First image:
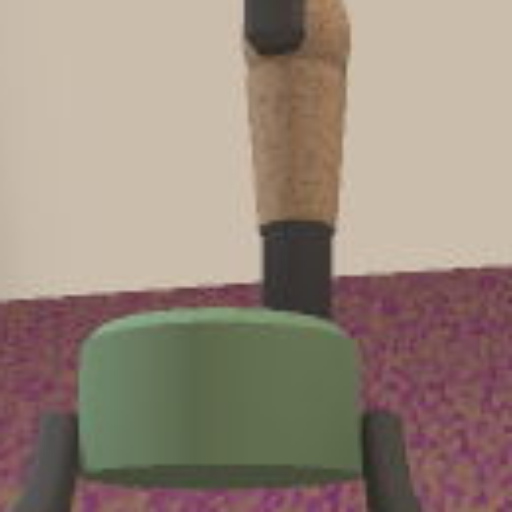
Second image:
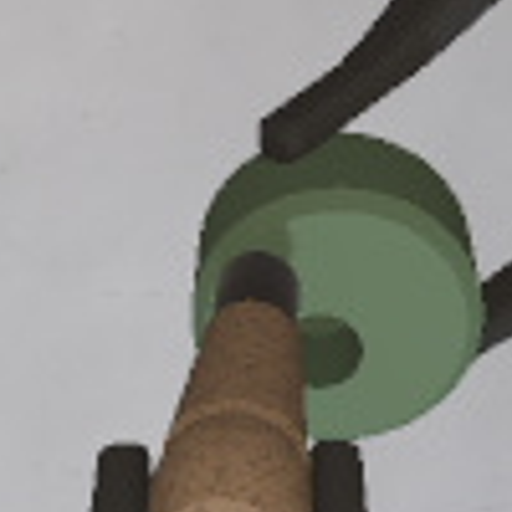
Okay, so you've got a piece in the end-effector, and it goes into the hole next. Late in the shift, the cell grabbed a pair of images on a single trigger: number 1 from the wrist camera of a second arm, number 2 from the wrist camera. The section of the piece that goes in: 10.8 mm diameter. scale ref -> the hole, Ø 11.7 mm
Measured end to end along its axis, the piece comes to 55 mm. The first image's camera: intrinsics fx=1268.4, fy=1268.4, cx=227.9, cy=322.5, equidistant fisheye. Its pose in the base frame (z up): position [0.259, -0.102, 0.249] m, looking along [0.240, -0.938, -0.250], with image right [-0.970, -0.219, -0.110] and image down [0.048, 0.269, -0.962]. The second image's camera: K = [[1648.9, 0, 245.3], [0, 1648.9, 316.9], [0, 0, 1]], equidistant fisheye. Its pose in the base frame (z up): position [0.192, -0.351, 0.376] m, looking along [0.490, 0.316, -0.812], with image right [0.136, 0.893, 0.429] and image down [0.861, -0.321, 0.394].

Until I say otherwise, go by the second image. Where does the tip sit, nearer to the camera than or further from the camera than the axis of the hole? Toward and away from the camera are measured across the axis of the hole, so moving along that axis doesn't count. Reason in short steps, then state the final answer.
The second image: tip at (258, 286), hole at (319, 351)
The first image: tip at (297, 322), hole at (202, 340)
Let g be the gap along the axis, d the offset away from the second image's camera, and s the offset to the right in the second image
s ≈ -8.1 mm
In the second image it looks -8.7 mm out along the axis: 0.52 g + 0.85 d + 0.03 s = -8.7
In the first image it looks 2.7 mm out along the axis: 0.98 g - 0.08 d + 0.18 s = 2.7
Solving: g = 3.3 mm, d = -11.9 mm
=> Nearer

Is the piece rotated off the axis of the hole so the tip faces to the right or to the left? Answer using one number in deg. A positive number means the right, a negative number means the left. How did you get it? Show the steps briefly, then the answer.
Tip at (258, 286)
30 mm back along its center line: (242, 413)
If it were straight, that would be at (253, 413)
The difference has a component of 11.3 px to the left
At about 8.74 px/mm, that's 11.3 / 8.74 = 1.3 mm
Its back end leans asin(1.3 / 30) = 2° that way, so its tip points to the right
=> +2
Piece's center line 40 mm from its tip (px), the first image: (296, 77)
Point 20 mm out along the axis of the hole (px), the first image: (202, 208)
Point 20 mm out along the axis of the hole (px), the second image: (321, 435)
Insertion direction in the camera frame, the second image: [0.03, -0.50, 0.86]
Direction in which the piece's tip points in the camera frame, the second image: [0.07, -0.50, 0.86]
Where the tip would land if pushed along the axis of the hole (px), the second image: (259, 273)
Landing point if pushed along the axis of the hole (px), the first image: (297, 344)

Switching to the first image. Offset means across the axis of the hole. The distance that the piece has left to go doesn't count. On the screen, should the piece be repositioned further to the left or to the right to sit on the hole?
It should be repositioned further to the left.

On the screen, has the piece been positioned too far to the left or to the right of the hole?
It has been positioned too far to the right.
